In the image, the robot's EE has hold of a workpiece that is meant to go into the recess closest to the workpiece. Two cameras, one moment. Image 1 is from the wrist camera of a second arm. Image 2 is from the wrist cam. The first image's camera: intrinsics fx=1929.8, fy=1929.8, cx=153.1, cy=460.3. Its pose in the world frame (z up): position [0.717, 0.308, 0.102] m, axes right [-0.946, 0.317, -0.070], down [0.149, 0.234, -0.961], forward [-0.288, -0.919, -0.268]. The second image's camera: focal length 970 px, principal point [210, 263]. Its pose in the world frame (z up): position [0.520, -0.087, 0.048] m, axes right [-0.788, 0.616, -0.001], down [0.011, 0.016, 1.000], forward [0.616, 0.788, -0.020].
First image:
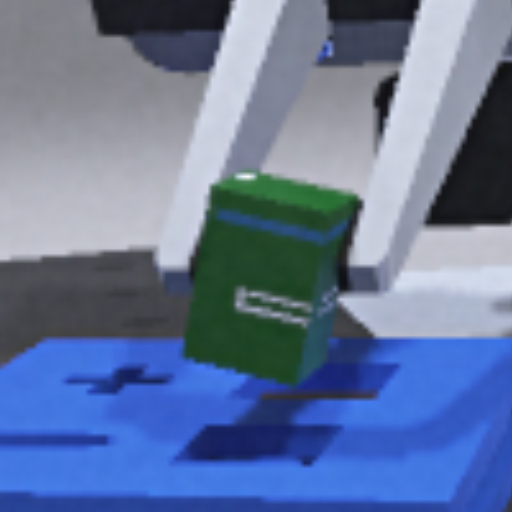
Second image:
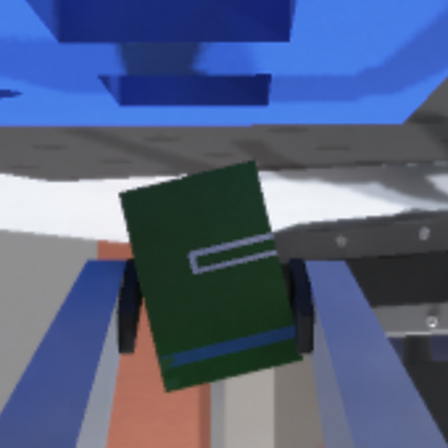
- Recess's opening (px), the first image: [258, 443]
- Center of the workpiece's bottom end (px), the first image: [255, 360]
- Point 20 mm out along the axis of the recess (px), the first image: [251, 323]
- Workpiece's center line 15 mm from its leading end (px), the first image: [271, 270]
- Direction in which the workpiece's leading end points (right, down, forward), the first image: [-0.16, 0.93, 0.33]
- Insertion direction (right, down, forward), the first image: [0.07, 0.96, 0.27]
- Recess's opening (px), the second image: [189, 92]
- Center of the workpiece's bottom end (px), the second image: [188, 184]
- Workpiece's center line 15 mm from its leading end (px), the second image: [212, 283]
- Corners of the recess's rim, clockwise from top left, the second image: [96, 75], [271, 74], [268, 106], [119, 107]
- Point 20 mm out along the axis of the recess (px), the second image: [189, 227]
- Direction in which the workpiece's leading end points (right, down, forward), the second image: [-0.23, -0.97, 0.03]
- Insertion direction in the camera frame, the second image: [0.00, -1.00, 0.02]
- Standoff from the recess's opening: 13.7 mm
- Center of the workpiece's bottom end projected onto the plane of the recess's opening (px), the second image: [188, 90]
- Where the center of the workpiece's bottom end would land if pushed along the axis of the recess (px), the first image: [259, 441]
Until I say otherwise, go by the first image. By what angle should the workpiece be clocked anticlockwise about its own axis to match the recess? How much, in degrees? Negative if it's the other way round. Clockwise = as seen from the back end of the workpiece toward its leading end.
2
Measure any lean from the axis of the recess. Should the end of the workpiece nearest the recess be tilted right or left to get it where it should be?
right
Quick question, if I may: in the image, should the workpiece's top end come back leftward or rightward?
It should come back 13° leftward.
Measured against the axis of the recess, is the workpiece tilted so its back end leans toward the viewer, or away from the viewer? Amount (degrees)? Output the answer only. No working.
3° toward
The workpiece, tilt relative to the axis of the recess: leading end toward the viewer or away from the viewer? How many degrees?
3° away
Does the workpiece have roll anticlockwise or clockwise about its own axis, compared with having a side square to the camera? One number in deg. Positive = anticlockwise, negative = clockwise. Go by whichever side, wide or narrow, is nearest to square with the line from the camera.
-14
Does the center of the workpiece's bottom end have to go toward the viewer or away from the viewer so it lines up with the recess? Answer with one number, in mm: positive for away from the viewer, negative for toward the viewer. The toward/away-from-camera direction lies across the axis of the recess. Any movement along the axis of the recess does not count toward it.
-1.0
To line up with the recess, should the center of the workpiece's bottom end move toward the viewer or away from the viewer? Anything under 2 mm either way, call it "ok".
ok
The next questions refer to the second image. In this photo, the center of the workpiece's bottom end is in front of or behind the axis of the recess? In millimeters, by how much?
1.0 mm in front
